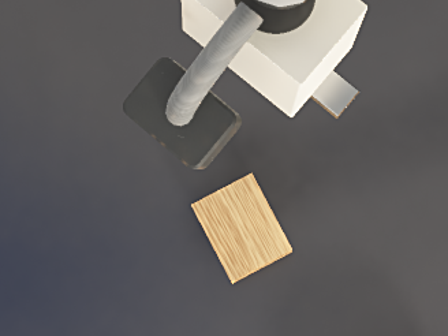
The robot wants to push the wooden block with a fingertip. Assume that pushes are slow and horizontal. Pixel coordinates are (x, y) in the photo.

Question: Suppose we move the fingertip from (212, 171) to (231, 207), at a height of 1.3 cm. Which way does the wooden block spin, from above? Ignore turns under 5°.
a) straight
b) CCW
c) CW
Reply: a
